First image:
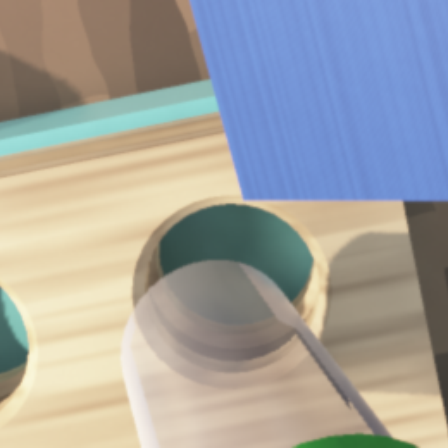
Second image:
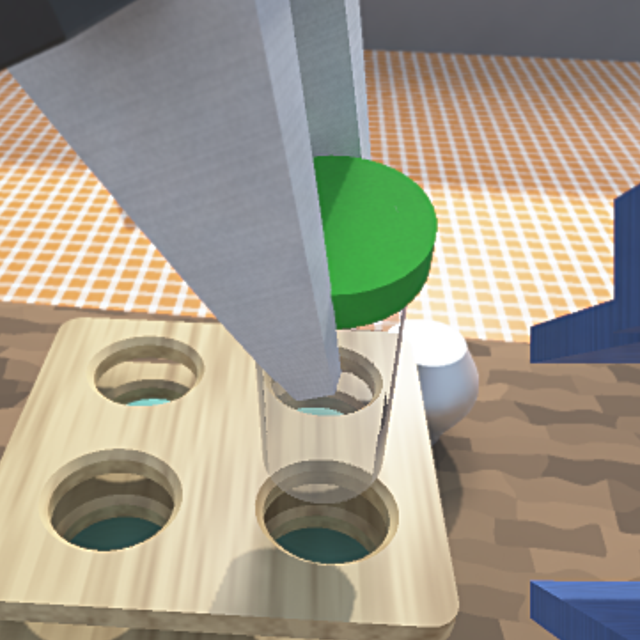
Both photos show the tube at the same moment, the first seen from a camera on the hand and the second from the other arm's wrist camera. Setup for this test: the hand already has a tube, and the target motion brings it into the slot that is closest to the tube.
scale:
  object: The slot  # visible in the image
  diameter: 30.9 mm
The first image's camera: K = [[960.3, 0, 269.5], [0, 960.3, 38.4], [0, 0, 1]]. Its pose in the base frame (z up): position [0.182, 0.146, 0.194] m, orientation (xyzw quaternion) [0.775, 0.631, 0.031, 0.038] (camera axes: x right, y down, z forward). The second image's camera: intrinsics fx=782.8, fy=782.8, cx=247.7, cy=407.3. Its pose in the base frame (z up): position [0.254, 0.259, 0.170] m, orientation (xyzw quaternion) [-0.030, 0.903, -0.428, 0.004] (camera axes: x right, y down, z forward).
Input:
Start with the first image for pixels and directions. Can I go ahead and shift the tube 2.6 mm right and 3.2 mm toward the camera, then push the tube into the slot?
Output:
No. Tilt the tube's tail end 15° left, pivoting on its tip. Then make that move, and guide it straight in.
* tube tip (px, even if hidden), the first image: (209, 344)
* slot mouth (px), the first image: (231, 293)
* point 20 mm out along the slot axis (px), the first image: (226, 339)
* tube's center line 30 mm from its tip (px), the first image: (255, 438)
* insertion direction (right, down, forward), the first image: [0.00, -0.10, 1.00]
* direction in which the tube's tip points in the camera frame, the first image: [-0.26, -0.10, 0.96]
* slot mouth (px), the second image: (326, 508)
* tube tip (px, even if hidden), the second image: (322, 452)
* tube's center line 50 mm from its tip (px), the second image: (328, 303)
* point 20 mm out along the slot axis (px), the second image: (333, 447)
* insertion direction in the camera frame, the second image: [-0.02, 0.77, 0.63]
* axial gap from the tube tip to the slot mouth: 15.1 mm
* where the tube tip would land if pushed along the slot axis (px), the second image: (317, 498)
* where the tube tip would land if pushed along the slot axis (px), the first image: (214, 308)
